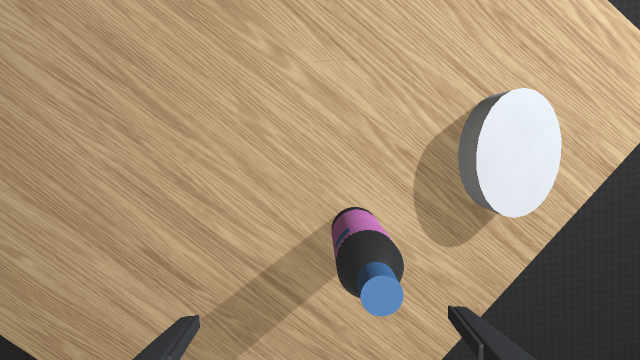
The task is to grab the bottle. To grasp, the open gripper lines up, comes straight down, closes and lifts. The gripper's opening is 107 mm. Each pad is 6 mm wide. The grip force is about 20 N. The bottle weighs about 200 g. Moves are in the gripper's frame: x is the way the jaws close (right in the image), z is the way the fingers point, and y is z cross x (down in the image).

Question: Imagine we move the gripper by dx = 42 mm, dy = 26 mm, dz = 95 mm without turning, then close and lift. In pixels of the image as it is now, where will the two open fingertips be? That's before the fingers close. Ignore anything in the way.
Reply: [307, 279] and [452, 274]

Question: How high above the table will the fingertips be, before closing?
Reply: 126 mm

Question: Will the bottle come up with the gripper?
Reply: Yes

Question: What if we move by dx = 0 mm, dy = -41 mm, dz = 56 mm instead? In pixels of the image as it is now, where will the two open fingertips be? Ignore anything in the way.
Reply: [228, 202] and [410, 196]

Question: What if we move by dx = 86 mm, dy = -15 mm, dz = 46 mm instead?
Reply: [378, 245] and [566, 238]

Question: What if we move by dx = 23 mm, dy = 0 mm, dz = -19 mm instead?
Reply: [243, 346] and [529, 336]

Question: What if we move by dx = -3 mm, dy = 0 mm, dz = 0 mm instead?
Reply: [192, 321] and [440, 312]
